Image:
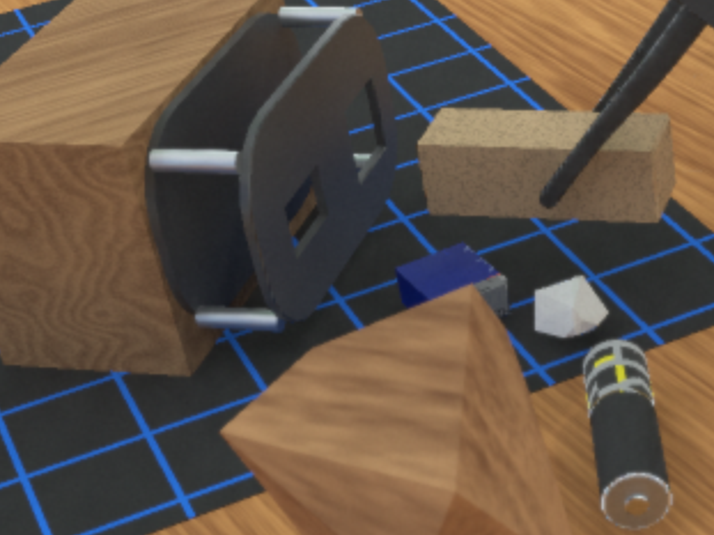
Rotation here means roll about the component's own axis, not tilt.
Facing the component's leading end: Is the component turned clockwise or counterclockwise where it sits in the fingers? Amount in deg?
0°

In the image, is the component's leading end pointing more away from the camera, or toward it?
away
